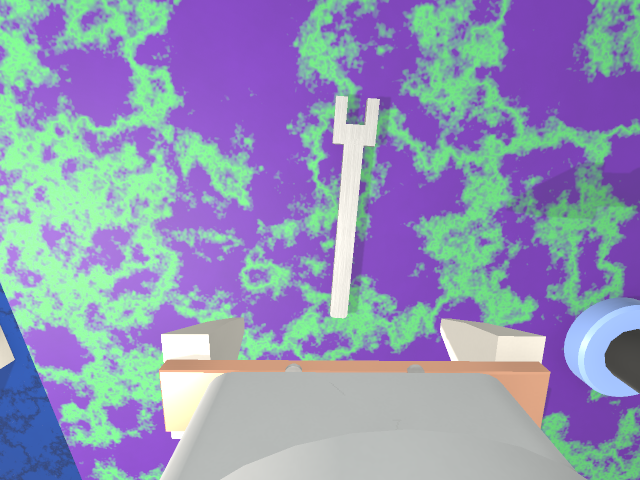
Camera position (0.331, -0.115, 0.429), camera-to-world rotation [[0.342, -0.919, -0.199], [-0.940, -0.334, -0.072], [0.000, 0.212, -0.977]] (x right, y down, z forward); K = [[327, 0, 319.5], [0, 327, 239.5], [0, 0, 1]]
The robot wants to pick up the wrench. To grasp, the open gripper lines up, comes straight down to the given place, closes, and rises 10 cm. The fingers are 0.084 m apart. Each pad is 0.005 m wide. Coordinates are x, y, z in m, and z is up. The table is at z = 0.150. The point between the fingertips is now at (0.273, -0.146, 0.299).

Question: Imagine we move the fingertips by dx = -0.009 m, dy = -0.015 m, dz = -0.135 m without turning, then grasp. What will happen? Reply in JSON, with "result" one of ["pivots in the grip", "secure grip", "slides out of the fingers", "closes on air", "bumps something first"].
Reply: {"result": "closes on air"}

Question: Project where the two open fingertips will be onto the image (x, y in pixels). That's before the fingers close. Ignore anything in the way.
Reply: (294, 264) and (394, 264)
